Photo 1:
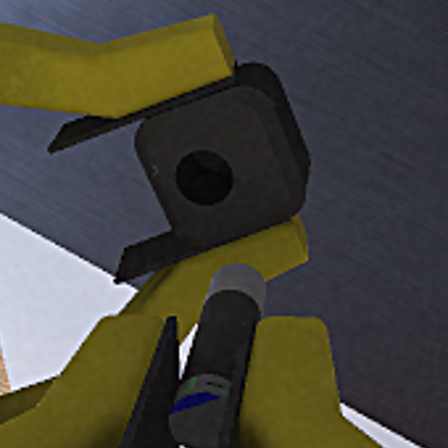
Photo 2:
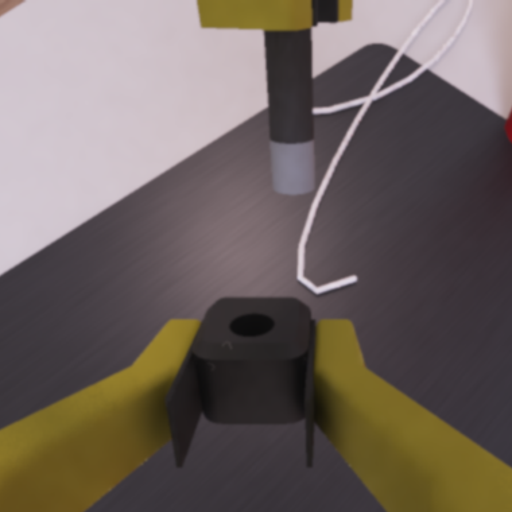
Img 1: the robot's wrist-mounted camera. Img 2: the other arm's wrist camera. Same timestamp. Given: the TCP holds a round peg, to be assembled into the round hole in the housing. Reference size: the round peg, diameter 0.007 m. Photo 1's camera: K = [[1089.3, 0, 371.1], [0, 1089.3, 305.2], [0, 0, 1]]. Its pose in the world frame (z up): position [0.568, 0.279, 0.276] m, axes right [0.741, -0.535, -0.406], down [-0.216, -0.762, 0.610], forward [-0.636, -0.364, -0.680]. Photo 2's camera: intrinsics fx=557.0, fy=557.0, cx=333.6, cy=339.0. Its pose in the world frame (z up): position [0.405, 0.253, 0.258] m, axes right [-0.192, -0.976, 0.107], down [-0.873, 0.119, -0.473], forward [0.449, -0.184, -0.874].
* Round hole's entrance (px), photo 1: [204, 178]
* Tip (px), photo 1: [238, 288]
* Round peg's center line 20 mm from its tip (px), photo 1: [219, 364]
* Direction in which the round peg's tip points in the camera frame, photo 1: [-0.01, -0.43, 0.90]
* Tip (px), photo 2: [293, 187]
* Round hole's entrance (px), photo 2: [252, 324]
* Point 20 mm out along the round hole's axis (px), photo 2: [242, 220]
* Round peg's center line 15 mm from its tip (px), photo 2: [290, 90]
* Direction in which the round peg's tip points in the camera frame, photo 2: [0.00, 0.84, 0.54]
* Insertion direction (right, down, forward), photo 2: [0.00, 0.84, 0.54]
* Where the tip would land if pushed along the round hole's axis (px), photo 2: [298, 312]
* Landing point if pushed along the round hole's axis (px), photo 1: [255, 220]
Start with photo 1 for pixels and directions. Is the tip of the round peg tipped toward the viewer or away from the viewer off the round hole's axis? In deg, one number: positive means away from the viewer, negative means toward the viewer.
0
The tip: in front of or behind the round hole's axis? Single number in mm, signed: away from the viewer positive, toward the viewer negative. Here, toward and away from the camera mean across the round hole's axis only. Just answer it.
4
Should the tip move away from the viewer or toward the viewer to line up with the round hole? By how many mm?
4 mm toward
